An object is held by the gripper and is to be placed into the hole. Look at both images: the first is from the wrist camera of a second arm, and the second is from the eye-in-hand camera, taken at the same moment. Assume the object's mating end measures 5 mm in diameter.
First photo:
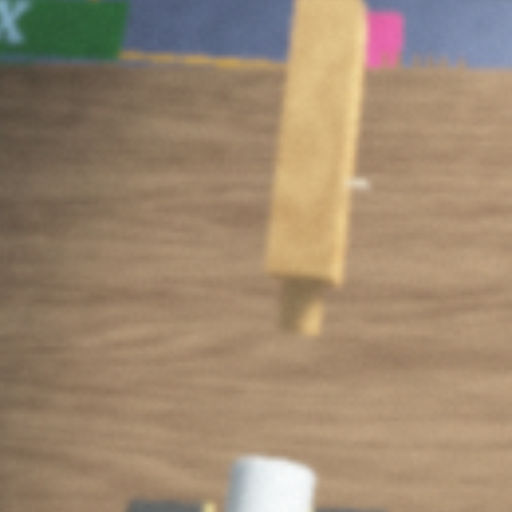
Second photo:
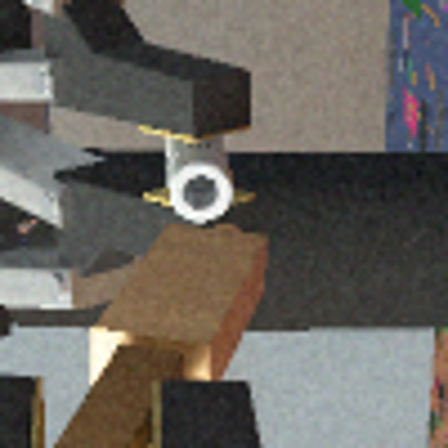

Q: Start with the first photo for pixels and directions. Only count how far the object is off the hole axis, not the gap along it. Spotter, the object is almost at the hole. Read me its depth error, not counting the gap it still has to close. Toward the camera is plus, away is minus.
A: -2.7 mm
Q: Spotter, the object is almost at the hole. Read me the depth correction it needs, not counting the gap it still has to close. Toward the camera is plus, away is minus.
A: +2.7 mm
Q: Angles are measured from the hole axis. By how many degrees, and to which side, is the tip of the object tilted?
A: 2° to the right
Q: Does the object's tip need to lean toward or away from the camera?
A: It needs to lean toward the camera.
